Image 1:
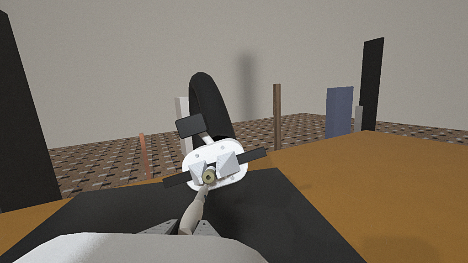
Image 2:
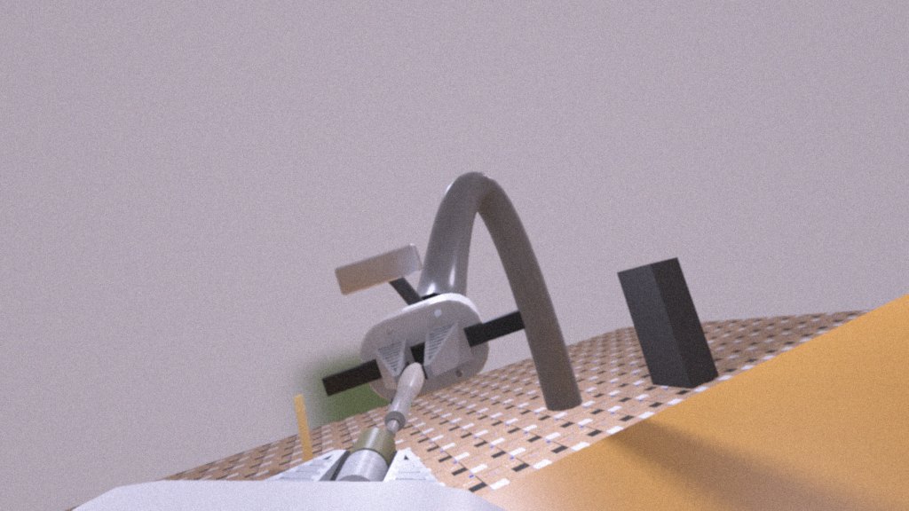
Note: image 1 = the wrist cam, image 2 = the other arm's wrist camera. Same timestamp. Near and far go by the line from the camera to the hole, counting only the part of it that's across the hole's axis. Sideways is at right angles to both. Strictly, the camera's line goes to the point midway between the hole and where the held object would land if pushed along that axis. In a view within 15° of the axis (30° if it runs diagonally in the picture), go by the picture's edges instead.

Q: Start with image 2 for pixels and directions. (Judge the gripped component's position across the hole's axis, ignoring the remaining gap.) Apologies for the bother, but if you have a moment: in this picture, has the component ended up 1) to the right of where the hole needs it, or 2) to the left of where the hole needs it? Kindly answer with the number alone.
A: 1

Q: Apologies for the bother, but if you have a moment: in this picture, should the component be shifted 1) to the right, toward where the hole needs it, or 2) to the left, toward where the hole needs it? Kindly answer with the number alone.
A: 2

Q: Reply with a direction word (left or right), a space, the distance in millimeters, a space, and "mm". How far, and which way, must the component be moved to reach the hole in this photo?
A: left 2.6 mm

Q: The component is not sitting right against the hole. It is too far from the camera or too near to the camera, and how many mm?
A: Too far from the camera, by 2.7 mm.

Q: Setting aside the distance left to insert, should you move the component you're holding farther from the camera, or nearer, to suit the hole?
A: Nearer

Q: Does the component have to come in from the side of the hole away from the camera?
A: Yes
